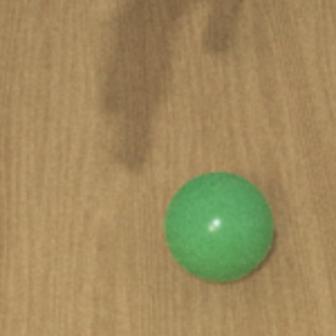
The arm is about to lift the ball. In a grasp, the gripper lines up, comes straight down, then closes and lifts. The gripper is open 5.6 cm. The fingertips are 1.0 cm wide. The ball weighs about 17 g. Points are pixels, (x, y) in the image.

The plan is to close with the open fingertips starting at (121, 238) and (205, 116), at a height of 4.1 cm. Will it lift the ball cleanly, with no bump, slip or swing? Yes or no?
No
